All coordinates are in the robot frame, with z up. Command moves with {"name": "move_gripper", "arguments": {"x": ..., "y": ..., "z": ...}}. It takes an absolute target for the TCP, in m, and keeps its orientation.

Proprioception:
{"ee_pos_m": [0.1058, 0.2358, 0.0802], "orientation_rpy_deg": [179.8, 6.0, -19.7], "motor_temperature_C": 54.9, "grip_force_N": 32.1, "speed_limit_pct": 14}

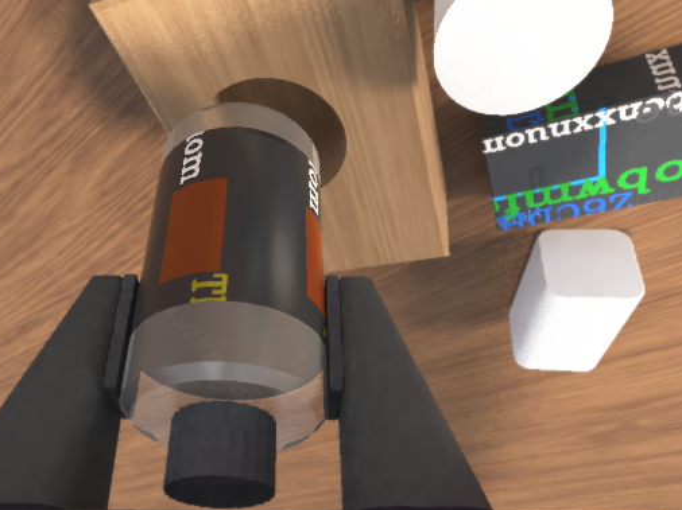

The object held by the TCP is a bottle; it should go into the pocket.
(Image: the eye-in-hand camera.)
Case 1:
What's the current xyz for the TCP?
[0.1058, 0.2358, 0.0802]

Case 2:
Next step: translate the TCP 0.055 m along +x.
{"name": "move_gripper", "arguments": {"x": 0.1608, "y": 0.2358, "z": 0.0802}}

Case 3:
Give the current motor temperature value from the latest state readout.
54.9 C
